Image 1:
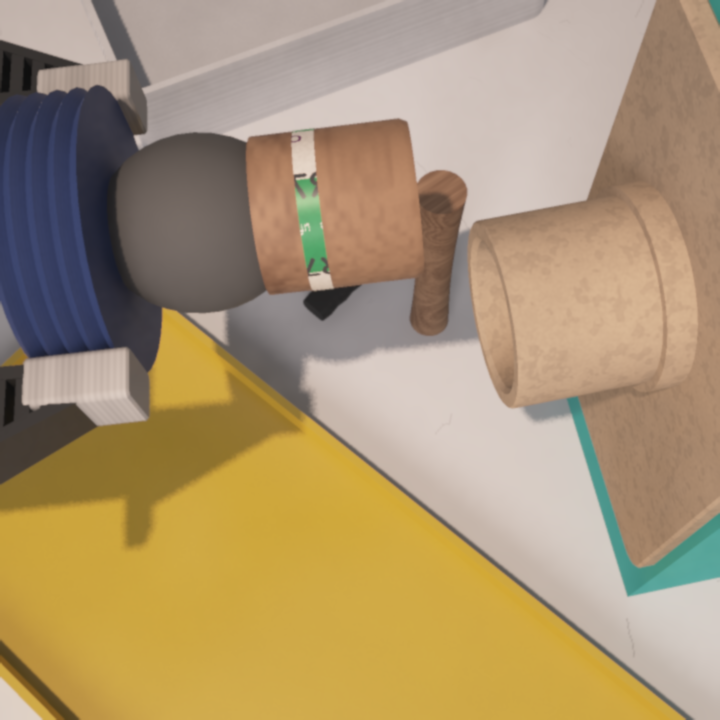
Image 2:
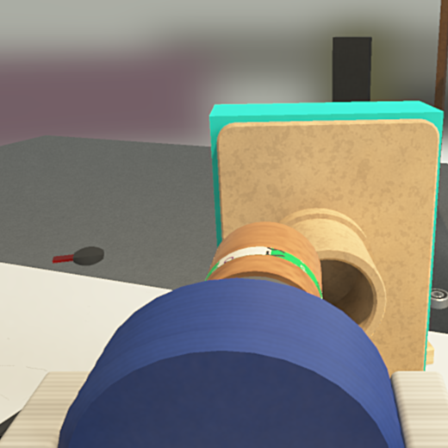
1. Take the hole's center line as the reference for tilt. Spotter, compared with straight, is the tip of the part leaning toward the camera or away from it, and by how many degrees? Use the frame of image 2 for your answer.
Toward the camera, 2.0°
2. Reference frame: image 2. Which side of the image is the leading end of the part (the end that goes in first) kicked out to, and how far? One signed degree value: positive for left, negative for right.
-6.4°
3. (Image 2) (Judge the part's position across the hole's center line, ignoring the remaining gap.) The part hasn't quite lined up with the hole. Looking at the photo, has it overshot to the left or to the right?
It has overshot to the left.
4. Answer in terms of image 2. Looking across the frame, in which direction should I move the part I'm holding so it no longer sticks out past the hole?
To the right.
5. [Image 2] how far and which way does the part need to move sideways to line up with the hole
16 mm right
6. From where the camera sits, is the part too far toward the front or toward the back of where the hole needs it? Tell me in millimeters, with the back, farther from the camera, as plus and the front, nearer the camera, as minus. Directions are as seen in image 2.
-22 mm
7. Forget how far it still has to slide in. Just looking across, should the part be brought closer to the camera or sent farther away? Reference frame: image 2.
farther away
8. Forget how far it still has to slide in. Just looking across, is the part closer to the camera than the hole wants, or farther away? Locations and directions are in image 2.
closer
